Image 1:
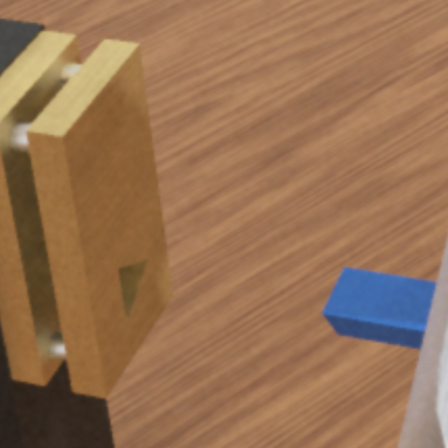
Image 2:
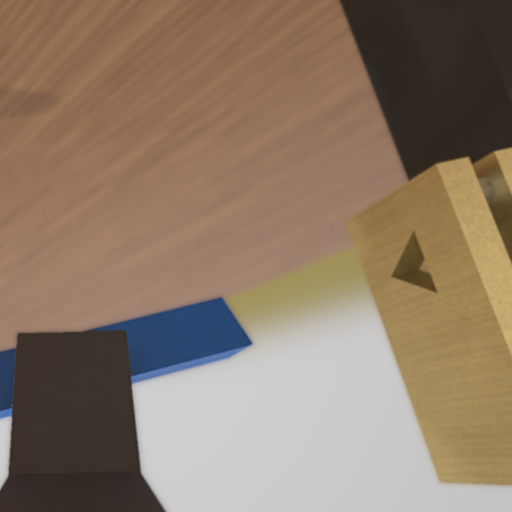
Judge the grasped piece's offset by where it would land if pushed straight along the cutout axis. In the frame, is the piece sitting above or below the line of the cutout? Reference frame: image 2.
Below

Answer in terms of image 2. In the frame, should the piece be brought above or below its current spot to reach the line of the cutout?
Above

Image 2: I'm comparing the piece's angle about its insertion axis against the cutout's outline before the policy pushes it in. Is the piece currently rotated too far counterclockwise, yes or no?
Yes.

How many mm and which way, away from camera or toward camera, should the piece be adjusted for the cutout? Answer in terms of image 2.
0.7 mm away from the camera.

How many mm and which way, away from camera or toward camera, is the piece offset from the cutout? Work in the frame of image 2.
0.7 mm toward the camera.
